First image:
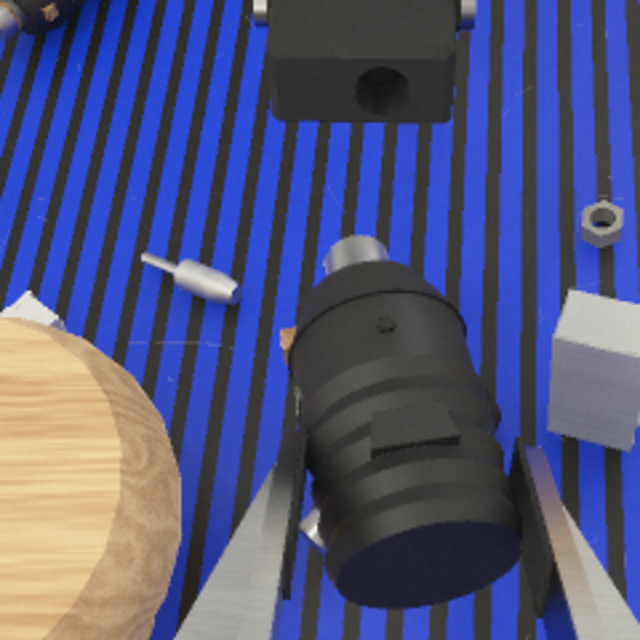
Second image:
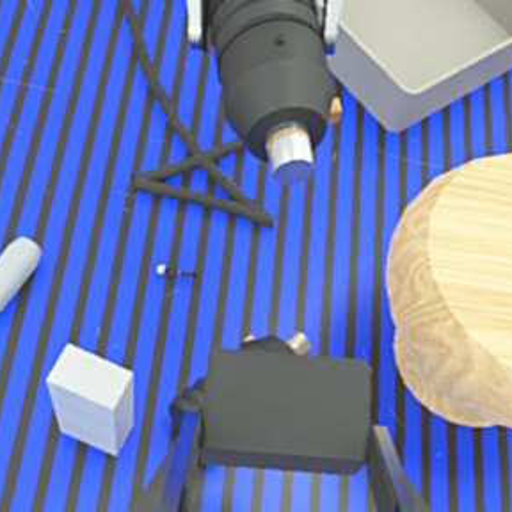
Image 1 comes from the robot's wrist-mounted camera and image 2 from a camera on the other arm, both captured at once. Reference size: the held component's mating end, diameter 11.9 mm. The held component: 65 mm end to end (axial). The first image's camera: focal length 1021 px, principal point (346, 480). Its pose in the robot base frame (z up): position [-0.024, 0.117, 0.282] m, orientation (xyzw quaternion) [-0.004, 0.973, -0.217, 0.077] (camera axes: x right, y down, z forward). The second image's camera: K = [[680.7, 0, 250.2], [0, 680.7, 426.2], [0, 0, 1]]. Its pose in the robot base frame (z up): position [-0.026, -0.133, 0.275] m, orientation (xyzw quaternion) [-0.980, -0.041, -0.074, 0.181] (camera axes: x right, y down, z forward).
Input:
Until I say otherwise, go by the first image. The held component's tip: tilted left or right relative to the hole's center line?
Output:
left
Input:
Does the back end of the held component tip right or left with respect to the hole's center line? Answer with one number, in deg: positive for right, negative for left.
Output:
13
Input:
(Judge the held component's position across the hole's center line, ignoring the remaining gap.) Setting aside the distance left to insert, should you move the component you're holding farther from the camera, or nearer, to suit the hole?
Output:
Farther
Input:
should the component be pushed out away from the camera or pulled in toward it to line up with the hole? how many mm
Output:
pushed out away from the camera, 5.0 mm
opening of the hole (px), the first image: (382, 91)
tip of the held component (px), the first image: (355, 257)
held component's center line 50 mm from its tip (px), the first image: (409, 485)
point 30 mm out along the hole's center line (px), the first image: (376, 188)
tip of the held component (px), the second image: (293, 172)
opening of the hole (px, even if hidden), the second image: (268, 363)
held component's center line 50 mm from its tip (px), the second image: (263, 26)
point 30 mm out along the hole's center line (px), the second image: (275, 259)
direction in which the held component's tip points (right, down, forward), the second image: [0.16, 0.95, -0.26]
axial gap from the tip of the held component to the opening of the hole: 53.9 mm
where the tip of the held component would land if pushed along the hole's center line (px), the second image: (281, 357)
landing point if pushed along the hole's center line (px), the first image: (368, 71)
